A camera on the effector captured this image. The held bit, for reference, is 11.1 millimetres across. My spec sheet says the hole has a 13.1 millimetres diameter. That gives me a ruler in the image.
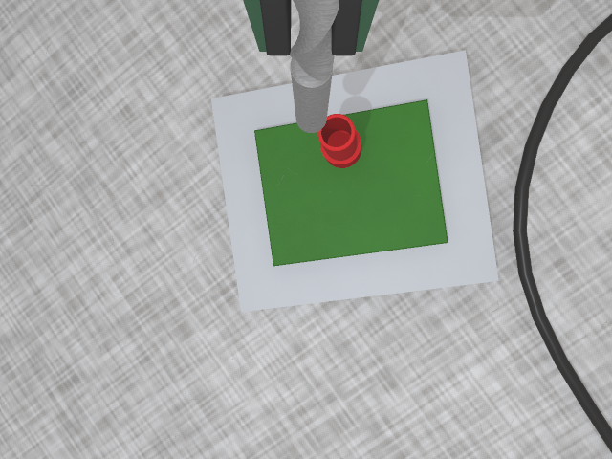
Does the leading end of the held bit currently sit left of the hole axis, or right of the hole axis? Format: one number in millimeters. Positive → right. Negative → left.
-6.4
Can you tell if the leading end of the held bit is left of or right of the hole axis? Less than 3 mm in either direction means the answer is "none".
Left
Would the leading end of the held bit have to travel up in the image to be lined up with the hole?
Yes
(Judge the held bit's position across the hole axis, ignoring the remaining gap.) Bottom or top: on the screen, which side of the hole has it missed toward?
bottom
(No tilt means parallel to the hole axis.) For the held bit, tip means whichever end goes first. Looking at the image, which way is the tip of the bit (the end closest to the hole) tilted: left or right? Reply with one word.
left
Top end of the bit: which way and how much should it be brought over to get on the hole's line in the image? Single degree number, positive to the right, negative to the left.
-8°
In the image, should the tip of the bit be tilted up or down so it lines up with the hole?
up
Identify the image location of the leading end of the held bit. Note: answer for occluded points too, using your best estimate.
(311, 118)
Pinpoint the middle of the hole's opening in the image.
(336, 132)
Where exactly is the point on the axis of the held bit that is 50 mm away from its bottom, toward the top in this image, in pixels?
(311, 60)
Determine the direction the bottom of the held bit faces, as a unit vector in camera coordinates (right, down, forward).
[0.00, 0.03, 1.00]
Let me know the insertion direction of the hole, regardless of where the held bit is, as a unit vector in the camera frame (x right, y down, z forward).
[0.14, -0.01, 0.99]
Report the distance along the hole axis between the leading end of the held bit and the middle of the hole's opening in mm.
Can't tell exactly from nearly end-on: probably 17 to 38 mm. A look from the side would settle it.
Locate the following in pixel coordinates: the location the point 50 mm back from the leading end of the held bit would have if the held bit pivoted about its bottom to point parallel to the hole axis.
(284, 69)
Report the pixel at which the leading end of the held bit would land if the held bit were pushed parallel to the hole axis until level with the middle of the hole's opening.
(321, 137)
